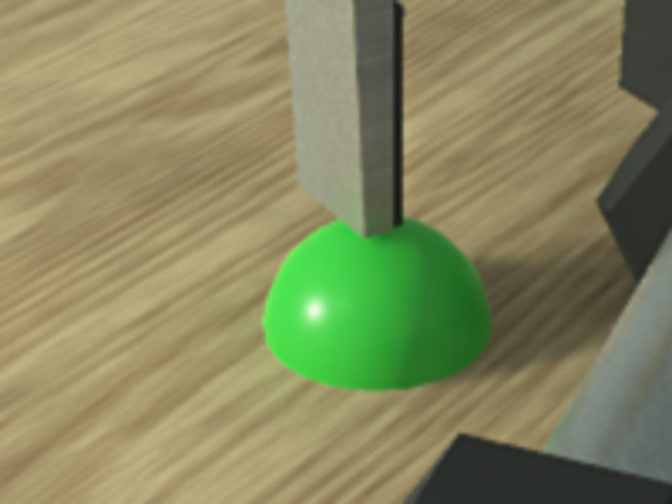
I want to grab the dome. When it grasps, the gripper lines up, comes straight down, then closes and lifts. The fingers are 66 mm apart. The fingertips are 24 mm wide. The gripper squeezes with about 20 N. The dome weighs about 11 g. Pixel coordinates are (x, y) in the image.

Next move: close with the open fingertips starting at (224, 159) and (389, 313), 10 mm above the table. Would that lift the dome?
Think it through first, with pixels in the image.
Way in: a finger hits the dome at (412, 270).
Answer: No
